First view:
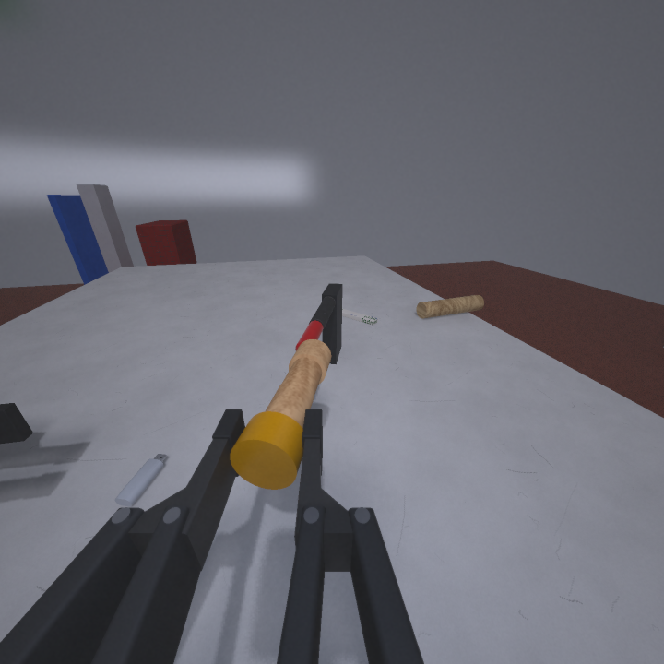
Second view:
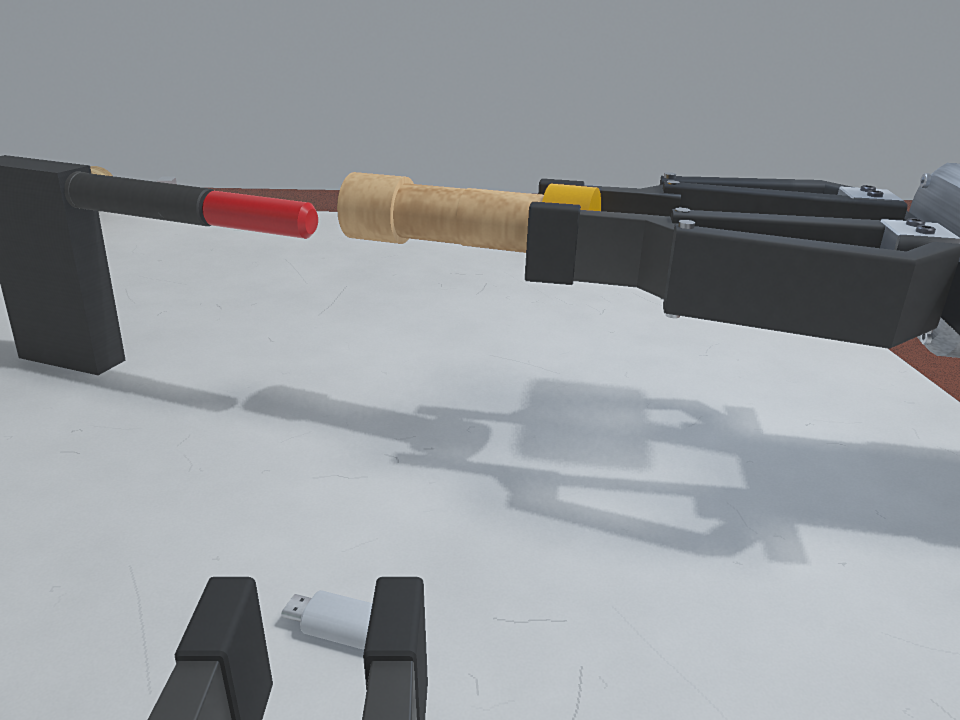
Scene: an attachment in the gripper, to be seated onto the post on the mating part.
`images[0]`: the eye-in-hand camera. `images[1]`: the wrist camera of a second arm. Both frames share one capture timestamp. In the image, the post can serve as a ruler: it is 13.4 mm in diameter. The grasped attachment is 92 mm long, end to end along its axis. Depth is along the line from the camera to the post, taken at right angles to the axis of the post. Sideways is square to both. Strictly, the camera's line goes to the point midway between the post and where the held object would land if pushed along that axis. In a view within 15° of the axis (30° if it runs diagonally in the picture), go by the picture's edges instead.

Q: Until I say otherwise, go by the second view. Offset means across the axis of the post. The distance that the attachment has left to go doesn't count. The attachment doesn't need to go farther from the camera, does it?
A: No, it doesn't.
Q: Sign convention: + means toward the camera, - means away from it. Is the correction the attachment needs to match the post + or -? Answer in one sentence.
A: The correction is +.
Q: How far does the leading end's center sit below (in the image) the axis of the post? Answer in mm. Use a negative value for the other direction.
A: -8
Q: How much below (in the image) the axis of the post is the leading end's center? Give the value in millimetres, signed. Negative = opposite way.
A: -8
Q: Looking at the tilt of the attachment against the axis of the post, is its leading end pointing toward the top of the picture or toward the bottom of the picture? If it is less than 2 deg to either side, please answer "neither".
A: neither
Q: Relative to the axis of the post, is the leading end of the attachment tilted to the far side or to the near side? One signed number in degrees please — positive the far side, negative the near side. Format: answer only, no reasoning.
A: 0
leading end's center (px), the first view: x=314, y=354
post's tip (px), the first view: x=303, y=351
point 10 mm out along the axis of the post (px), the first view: x=299, y=357
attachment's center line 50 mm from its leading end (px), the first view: x=293, y=399
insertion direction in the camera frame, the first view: [0.17, -0.44, 0.88]
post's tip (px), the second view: x=311, y=221
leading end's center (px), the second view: x=352, y=205
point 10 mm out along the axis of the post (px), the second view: x=335, y=224
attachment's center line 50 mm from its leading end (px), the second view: x=477, y=218
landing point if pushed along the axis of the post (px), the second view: x=326, y=202
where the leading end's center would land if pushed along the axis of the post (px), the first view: x=317, y=347
